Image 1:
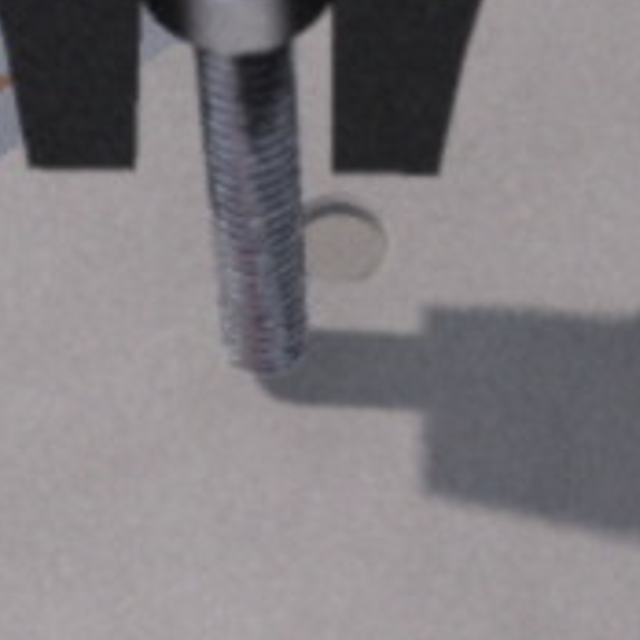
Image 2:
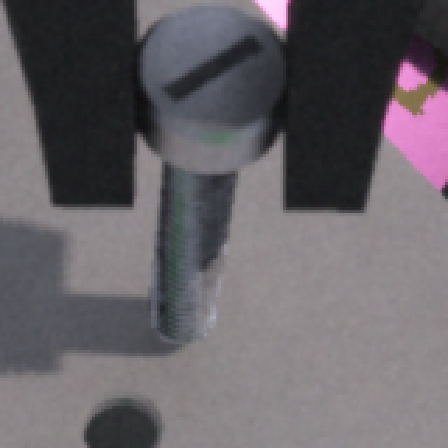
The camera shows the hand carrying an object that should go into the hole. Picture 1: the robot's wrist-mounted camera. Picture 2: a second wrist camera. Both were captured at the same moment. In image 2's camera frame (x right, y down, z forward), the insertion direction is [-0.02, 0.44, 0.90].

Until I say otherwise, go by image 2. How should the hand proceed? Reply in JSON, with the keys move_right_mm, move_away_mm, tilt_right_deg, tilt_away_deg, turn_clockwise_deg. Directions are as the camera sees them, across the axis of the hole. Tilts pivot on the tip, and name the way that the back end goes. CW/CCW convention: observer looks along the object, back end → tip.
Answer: {"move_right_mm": -5.7, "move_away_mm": -9.4, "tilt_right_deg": -3, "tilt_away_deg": 4, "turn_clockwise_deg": 0}
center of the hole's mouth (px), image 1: (340, 239)
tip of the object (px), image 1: (265, 342)
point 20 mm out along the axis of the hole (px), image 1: (353, 76)
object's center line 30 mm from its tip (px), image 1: (245, 63)
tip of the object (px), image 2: (181, 315)
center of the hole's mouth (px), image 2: (120, 428)
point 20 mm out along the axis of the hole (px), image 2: (113, 323)
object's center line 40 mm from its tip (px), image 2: (210, 91)
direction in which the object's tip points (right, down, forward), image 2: [-0.07, 0.38, 0.92]
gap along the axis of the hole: 2.8 mm
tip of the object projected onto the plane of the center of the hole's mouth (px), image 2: (181, 330)
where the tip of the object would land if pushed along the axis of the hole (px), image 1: (264, 362)

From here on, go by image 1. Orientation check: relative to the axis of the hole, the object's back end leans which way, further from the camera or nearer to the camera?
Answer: further
